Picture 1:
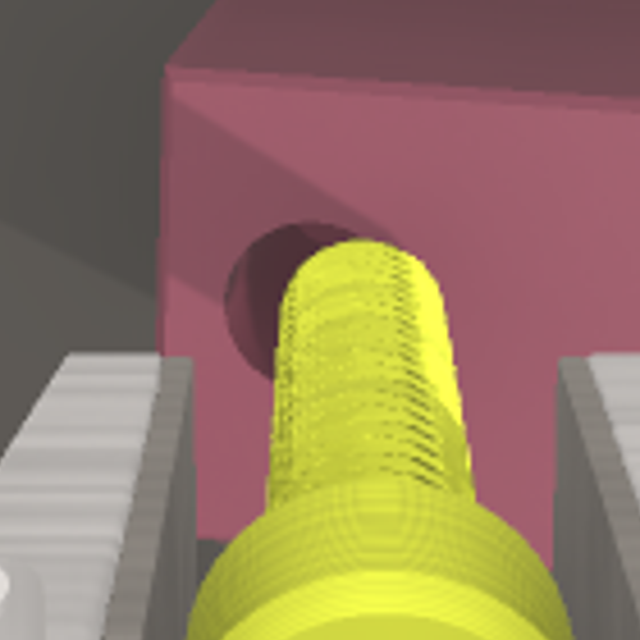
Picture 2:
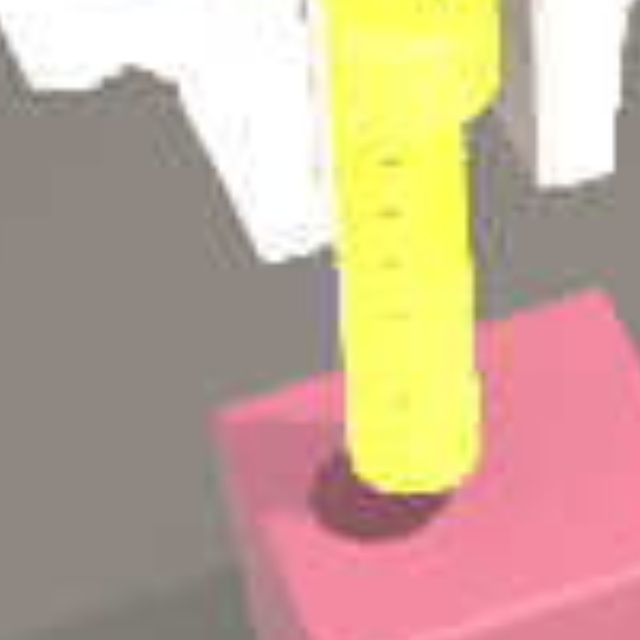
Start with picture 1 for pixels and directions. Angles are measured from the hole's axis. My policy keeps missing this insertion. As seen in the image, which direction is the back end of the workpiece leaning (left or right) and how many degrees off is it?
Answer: Right, 5.7 degrees
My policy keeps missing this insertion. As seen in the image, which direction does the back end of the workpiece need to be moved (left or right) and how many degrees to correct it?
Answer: Left, 5.7 degrees
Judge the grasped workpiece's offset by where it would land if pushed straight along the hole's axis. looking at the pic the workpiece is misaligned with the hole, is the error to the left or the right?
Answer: to the right
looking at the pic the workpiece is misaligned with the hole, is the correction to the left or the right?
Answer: to the left
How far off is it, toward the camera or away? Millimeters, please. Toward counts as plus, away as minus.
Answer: +1 mm
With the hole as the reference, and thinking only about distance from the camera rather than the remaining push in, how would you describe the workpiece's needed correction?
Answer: Further from the camera
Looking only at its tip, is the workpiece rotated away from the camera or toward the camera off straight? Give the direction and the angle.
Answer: Away from the camera, 1.7°
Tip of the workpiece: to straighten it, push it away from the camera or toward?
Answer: Toward
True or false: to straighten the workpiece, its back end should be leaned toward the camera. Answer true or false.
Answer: false
